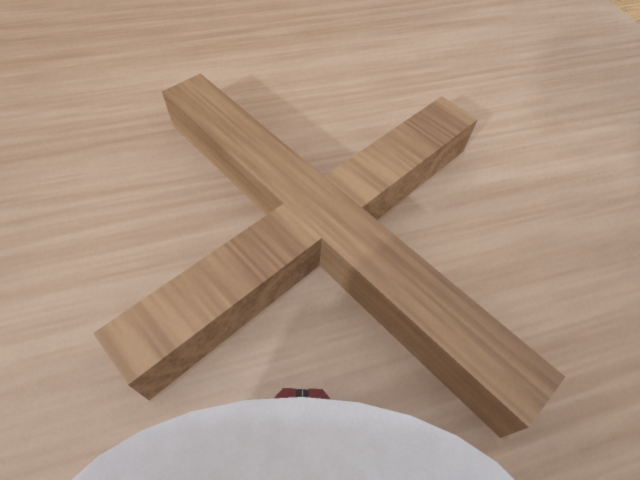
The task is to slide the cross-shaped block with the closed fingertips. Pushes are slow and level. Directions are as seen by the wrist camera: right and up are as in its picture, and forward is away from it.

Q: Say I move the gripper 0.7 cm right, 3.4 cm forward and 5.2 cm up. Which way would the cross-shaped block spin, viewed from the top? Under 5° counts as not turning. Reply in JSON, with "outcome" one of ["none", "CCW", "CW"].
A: {"outcome": "none"}

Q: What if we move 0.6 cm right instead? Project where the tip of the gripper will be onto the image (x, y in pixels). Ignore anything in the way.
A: (324, 396)
